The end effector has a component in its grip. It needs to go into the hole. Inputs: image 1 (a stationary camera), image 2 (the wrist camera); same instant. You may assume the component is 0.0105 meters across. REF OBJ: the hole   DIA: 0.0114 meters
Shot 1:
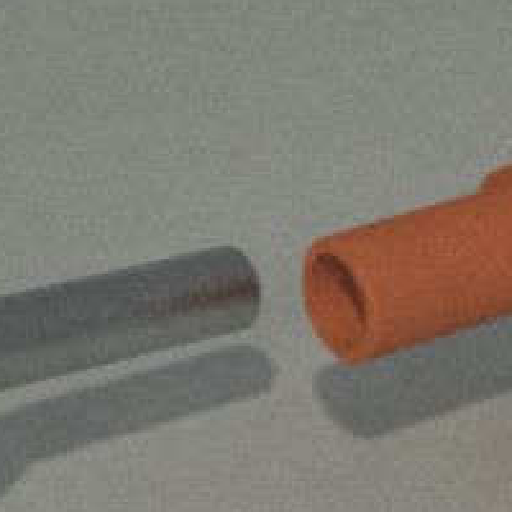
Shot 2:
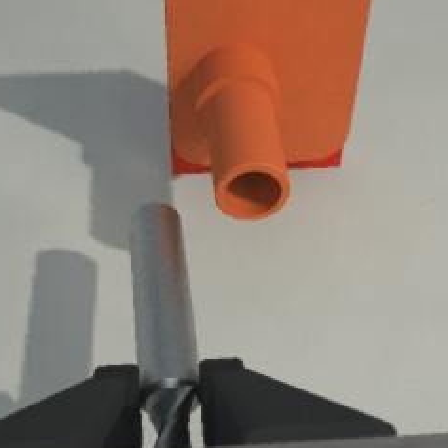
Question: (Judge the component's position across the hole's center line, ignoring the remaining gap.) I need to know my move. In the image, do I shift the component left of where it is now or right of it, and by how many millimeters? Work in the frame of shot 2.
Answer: Right of it, 20 mm

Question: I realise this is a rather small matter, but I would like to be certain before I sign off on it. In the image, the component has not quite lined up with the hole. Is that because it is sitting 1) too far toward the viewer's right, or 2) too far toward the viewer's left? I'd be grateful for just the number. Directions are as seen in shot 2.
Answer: 2

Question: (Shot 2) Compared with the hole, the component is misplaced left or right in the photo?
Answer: Left

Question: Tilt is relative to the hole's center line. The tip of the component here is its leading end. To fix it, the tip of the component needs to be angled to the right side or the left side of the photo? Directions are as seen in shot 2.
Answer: It needs to be angled to the right side.

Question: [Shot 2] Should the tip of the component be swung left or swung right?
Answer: It should be swung right.

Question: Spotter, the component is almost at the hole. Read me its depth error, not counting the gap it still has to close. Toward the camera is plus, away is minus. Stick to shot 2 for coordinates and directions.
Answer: -4 mm

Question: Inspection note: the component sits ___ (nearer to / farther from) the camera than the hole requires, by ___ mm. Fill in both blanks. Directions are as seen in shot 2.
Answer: Farther from, 4 mm

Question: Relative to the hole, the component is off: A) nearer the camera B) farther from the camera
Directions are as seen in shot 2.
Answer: B

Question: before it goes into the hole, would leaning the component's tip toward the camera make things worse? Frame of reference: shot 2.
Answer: no

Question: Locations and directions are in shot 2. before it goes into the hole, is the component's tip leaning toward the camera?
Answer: no
